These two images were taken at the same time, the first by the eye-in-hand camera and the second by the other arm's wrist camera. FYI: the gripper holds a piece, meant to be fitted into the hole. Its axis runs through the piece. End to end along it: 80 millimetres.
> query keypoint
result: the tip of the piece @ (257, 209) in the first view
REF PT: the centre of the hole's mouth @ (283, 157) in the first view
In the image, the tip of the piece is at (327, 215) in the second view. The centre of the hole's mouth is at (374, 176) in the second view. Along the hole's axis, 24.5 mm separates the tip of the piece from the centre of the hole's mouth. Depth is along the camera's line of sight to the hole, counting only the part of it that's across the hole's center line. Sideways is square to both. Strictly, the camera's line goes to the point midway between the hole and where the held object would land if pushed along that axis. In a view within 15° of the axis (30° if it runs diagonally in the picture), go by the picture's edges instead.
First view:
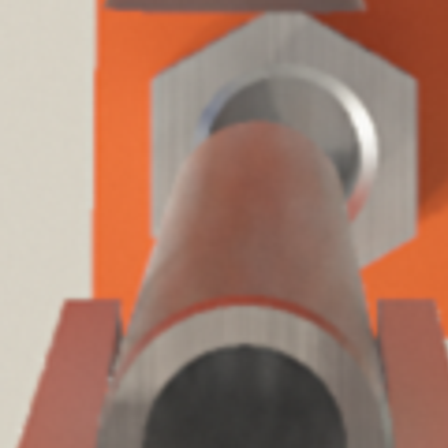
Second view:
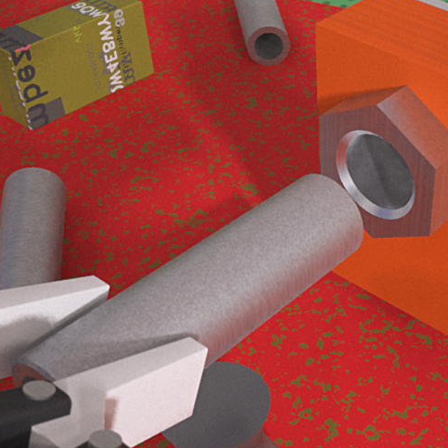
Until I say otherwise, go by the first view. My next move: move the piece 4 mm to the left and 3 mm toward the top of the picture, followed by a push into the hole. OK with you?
No. That move goes the wrong way. Tilt the piece's tail end 3 degrees toward the top of the picture, pivoting on its tip. Move the piece 4 mm to the right and 3 mm toward the top of the picture. Then guide it straight in.
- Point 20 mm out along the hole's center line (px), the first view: (286, 179)
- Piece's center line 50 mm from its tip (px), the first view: (251, 326)
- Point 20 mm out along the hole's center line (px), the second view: (327, 210)
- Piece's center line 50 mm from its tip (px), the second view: (175, 322)
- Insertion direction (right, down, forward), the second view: [0.57, -0.51, 0.64]
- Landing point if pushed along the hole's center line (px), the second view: (385, 171)
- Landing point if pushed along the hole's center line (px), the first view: (258, 179)
